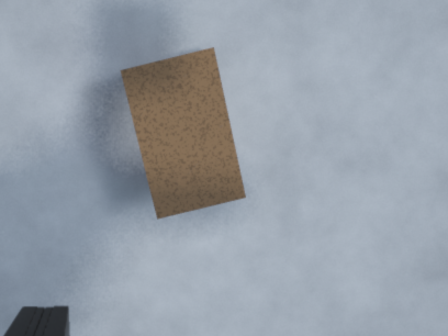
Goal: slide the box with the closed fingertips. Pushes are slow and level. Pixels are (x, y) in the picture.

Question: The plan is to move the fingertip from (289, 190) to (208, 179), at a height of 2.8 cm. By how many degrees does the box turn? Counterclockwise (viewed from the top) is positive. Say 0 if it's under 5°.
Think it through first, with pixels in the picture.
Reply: In the picture, it goes mostly left.
The center of mass is at (178, 129).
The push's line passes below the center of mass.
Pushing left, below the center of mass, turns it clockwise.
Answer: -22
